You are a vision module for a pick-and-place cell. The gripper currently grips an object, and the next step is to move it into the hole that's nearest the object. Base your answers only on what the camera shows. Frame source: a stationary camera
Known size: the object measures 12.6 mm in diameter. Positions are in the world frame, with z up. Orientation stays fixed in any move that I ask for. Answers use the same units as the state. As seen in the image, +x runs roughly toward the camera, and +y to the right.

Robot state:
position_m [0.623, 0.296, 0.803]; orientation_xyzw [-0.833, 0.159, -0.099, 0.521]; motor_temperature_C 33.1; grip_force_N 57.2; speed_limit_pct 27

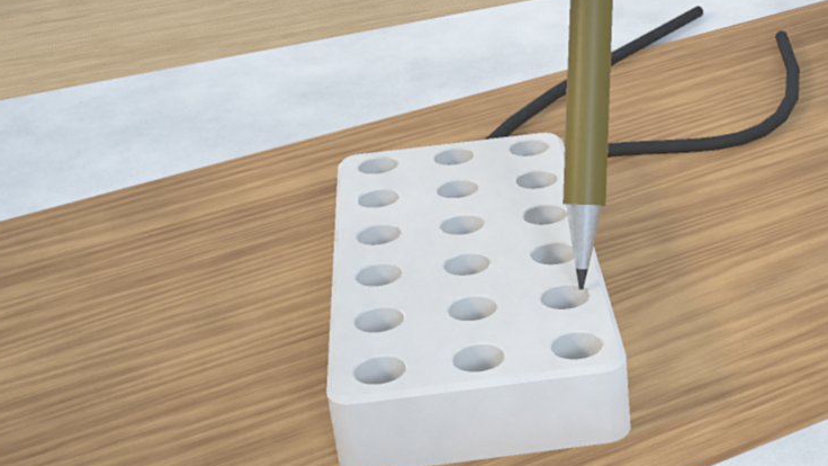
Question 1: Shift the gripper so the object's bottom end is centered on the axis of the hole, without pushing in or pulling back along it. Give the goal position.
[0.625, 0.291, 0.803]

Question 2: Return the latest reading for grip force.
57.2 N
